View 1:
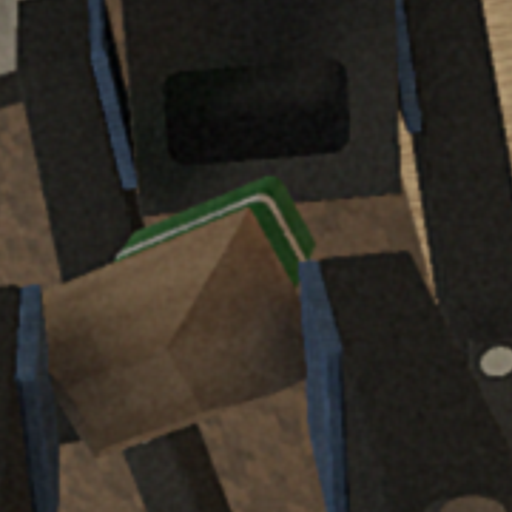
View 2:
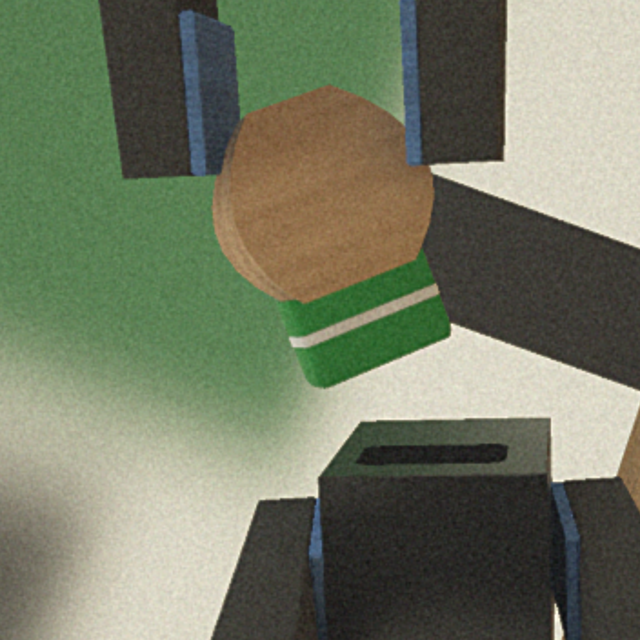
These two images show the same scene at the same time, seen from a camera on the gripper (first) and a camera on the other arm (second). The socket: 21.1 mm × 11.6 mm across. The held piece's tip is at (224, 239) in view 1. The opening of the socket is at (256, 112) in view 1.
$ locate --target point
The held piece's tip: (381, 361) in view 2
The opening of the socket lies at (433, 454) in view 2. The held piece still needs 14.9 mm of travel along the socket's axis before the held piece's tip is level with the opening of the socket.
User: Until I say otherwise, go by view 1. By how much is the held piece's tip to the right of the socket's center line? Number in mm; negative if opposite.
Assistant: -6

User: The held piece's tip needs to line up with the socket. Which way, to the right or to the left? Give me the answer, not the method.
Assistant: Right
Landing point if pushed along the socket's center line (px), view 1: (215, 187)
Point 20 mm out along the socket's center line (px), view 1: (273, 178)

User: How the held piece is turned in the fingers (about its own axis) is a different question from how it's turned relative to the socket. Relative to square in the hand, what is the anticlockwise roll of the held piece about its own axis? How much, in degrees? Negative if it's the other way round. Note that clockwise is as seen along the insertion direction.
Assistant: +25
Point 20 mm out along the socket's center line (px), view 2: (426, 313)

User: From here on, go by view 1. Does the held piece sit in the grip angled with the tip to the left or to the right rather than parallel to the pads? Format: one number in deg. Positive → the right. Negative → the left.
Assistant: +18
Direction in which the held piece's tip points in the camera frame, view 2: [0.35, 0.92, 0.19]

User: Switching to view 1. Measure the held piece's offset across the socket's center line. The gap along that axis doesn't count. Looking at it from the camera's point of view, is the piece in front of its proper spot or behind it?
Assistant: behind

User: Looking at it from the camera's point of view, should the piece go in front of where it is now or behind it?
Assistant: front
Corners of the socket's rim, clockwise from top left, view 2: (366, 446), (509, 443), (505, 463), (352, 465)

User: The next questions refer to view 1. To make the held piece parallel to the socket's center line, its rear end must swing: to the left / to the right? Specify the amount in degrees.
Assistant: 18° right
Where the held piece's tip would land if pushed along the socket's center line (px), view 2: (386, 470)

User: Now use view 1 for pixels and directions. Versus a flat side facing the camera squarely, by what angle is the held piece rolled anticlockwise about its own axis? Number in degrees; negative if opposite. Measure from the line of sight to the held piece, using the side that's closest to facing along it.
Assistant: -35

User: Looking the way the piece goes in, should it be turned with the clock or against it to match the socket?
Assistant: With it
